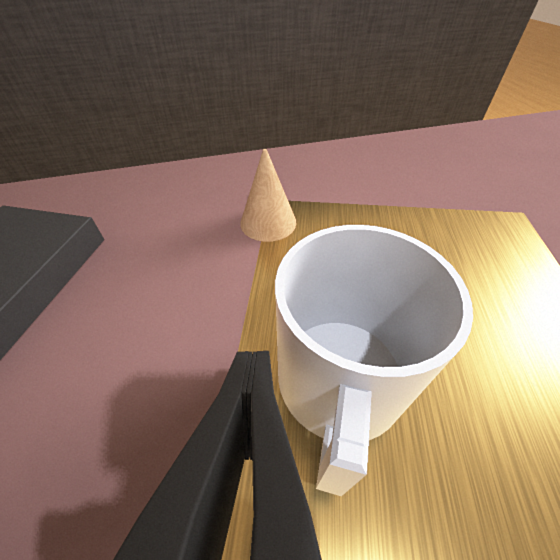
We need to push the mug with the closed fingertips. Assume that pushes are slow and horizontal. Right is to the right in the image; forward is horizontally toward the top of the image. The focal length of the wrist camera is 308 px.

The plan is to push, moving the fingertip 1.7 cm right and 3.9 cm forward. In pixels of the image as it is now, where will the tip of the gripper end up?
[294, 299]

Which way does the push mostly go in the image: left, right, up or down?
up

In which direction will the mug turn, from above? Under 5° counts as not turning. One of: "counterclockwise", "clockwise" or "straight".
clockwise

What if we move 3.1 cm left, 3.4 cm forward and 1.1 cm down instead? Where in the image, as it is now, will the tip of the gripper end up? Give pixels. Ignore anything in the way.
[196, 321]

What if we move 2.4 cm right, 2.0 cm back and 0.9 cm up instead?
[321, 427]

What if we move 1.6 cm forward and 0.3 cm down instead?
[256, 344]

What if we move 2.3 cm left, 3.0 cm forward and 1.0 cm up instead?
[203, 302]

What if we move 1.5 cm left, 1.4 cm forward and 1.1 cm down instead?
[225, 359]

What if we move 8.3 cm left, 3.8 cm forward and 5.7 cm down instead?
[128, 357]

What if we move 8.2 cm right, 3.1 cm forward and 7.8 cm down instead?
[392, 381]

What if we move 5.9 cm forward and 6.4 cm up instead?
[250, 146]
